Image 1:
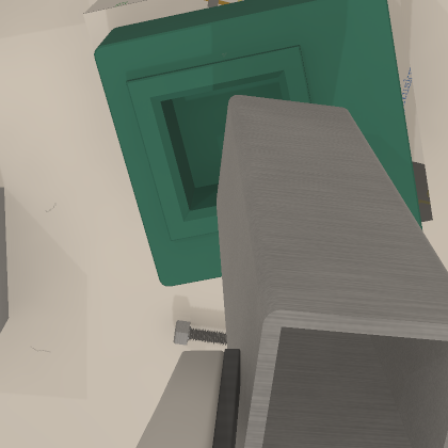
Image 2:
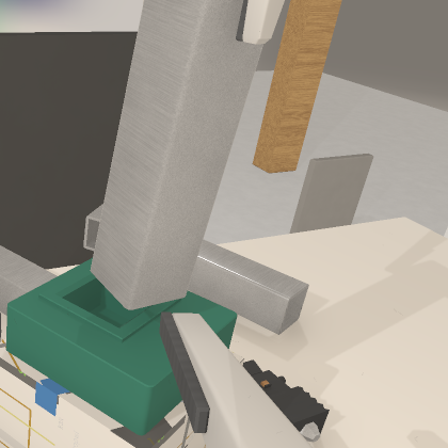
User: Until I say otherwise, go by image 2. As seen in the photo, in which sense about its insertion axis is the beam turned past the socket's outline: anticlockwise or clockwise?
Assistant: clockwise

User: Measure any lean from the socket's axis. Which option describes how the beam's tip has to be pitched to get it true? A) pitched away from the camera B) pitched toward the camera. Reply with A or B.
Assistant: B

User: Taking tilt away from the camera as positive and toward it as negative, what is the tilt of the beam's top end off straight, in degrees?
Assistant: -3°

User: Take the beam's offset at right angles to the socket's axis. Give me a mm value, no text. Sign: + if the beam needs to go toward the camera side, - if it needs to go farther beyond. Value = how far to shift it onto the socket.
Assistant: -8.1

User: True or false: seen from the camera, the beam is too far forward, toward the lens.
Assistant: True

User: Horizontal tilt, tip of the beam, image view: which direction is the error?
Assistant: Left

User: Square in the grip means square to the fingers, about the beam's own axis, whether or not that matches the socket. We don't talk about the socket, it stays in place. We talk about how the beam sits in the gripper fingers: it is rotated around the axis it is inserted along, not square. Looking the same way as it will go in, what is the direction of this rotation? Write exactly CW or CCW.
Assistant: CW

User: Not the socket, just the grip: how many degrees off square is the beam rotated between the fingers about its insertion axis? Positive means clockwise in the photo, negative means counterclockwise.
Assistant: 8°

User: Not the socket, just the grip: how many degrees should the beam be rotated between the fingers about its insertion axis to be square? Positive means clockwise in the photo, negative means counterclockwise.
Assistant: -8°

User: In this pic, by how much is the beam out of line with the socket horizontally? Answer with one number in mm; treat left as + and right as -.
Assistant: -10.3 mm

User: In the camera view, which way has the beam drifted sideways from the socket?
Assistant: To the right

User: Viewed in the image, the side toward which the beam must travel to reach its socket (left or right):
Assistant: Left
